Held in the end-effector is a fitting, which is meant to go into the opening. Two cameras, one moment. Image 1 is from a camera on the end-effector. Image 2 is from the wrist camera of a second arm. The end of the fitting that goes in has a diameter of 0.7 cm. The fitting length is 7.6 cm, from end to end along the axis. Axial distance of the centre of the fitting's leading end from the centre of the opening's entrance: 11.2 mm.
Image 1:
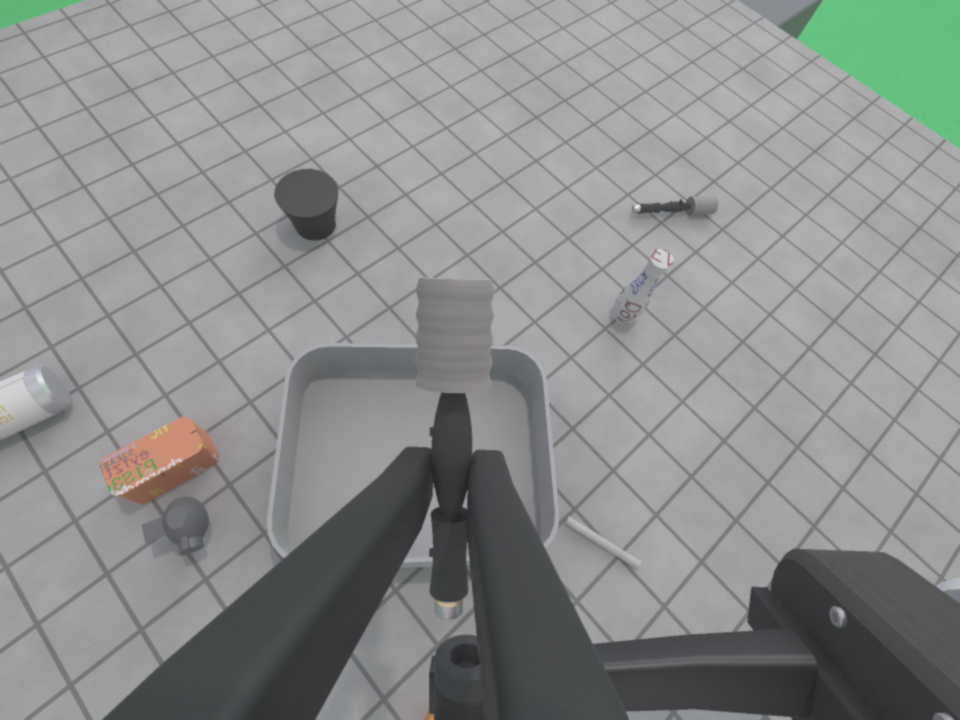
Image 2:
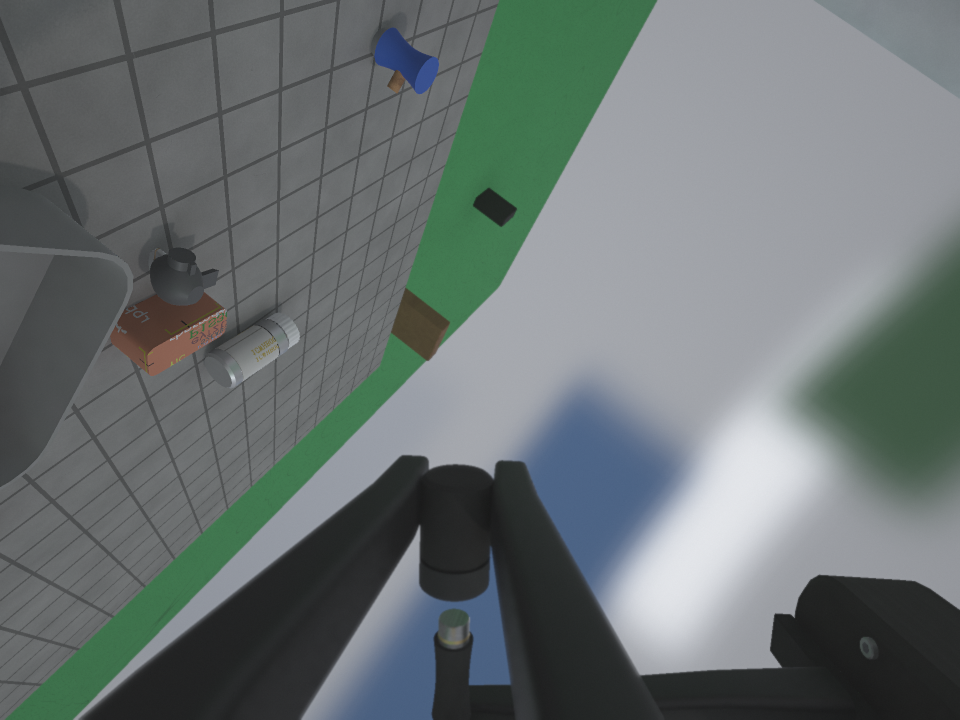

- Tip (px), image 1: (448, 610)
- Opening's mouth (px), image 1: (466, 654)
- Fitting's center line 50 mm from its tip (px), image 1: (453, 401)
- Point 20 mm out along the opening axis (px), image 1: (468, 577)
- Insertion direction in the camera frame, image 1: [-0.03, 0.99, 0.16]
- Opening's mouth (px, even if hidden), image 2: (454, 582)
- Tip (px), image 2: (454, 617)
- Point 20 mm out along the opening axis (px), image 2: (451, 667)
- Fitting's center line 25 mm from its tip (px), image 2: (451, 717)
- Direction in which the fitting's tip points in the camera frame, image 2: [0.04, -0.99, -0.14]
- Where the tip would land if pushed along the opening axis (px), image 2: (455, 571)
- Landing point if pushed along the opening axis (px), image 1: (447, 653)

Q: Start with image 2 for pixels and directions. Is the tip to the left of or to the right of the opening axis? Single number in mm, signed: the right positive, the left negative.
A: +0.3

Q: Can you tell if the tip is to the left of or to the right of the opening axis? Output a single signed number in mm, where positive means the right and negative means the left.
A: +0.3

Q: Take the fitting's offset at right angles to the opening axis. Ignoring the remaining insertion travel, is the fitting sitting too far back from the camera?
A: Yes.

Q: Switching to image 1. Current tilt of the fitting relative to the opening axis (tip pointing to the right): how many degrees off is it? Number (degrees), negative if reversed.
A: 0

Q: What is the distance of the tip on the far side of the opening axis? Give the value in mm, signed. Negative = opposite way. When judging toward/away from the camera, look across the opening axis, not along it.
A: +0.4
